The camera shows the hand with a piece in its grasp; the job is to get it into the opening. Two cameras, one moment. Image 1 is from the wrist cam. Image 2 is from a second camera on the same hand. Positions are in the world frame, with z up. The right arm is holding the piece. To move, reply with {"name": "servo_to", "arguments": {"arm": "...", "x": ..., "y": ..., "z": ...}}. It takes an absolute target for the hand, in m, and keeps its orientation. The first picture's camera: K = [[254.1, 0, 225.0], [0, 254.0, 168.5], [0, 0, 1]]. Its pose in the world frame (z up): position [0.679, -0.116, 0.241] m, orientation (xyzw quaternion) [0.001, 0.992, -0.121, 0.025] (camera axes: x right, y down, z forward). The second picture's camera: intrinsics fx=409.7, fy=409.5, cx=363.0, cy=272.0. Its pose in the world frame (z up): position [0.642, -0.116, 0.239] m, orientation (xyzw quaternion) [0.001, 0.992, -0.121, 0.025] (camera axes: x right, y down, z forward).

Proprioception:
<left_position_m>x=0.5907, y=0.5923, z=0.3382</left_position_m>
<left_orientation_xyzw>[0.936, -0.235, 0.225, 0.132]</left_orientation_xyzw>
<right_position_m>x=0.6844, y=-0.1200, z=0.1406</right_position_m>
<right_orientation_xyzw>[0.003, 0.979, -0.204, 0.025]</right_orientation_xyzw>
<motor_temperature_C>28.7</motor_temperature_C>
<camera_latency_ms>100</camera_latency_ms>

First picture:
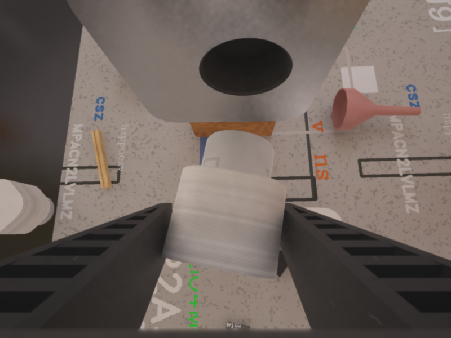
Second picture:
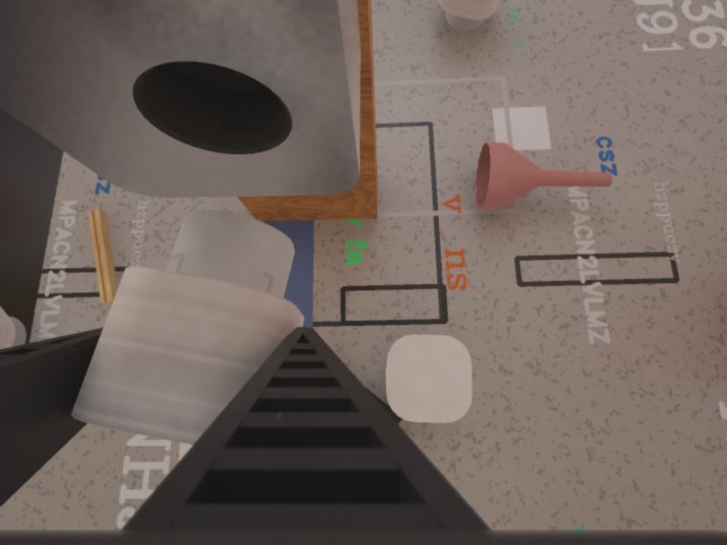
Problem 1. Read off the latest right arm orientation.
[0.003, 0.979, -0.204, 0.025]
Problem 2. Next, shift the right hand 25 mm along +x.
{"name": "servo_to", "arguments": {"arm": "right", "x": 0.7094, "y": -0.1200, "z": 0.1406}}
